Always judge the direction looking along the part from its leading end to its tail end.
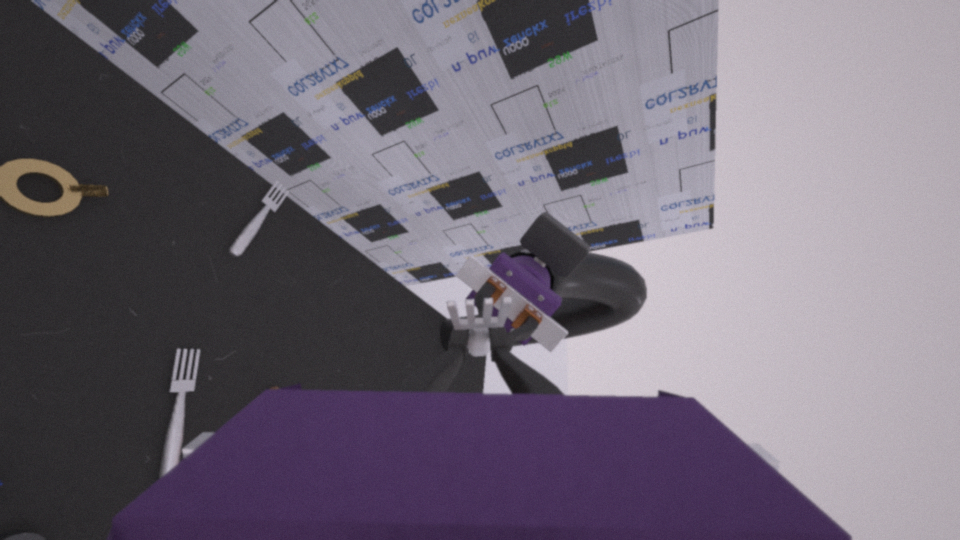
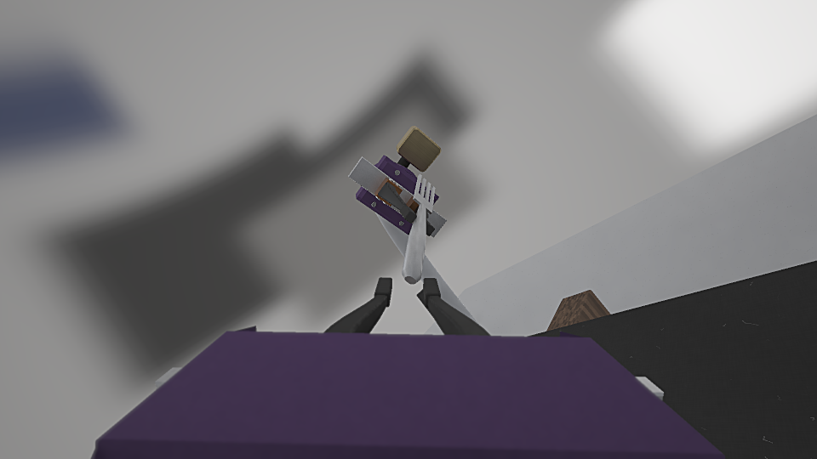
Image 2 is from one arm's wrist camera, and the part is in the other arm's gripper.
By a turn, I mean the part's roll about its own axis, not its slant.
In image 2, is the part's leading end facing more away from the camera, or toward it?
Toward
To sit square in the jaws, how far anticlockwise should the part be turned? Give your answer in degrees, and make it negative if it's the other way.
5
